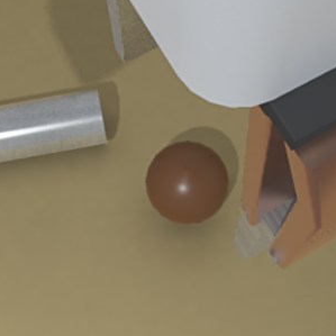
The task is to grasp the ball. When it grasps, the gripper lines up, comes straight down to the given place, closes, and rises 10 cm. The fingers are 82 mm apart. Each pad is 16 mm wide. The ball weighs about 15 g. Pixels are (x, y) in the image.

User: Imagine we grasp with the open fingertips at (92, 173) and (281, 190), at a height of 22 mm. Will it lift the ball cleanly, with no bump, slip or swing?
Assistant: Yes.
